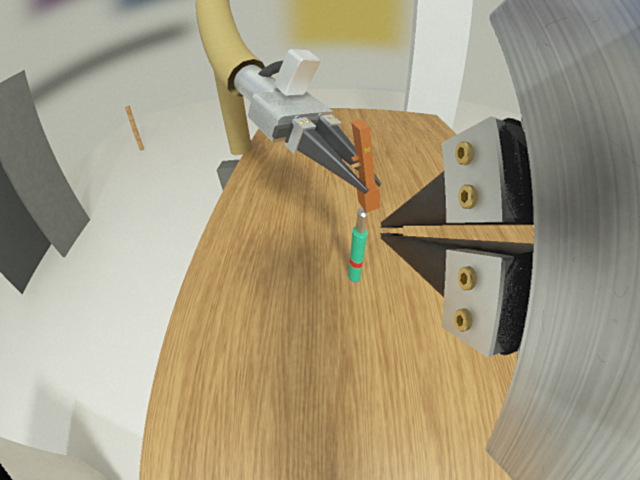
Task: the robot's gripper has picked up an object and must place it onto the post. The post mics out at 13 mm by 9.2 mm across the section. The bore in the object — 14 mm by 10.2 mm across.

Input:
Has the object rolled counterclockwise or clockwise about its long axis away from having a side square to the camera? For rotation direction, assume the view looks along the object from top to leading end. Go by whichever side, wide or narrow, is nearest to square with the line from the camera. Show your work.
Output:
Across its leading end, its midline runs from [361, 207] to [376, 201]
Square to the camera, that would run from [361, 204] to [377, 203]
So it's rolled about 22° counterclockwise
Answer: Counterclockwise
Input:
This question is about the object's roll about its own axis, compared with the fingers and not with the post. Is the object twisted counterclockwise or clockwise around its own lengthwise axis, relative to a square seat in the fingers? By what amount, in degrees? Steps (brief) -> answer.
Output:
Across its leading end, its midline runs from [361, 207] to [376, 201]
Square in the fingers, that would run from [364, 209] to [373, 199]
So it's rolled about 30° clockwise
Answer: Clockwise, 30°
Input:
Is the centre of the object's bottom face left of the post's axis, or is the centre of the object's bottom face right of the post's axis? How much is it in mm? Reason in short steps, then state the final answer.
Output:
Leading end at [369, 204], post at [362, 210]
Gap along the axis ≈ 8.9 mm
Pushed straight on, it lands at [368, 211]
Its miss has a component of 5.9 px right
Scale that way ≈ 0.97 px/mm
Offset = 5.9 / 0.97 = 6.1 mm
Answer: Right, 6.1 mm
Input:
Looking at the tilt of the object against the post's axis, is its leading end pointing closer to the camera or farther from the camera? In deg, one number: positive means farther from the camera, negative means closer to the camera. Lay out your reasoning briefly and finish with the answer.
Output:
If it were straight, the object would be seen about 52° from end-on
It's seen about 46° from end-on
Its top leans 52 - 46 = 6° closer to the camera, so its leading end points farther from the camera
Answer: 6
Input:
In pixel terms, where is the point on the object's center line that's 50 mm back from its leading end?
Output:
[365, 163]
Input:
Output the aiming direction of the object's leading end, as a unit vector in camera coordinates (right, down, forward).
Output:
[0.18, 0.63, 0.75]
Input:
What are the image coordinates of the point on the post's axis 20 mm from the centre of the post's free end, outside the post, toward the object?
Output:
[364, 195]
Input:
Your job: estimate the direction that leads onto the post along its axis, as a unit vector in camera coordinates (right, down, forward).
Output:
[0.01, 0.71, 0.71]
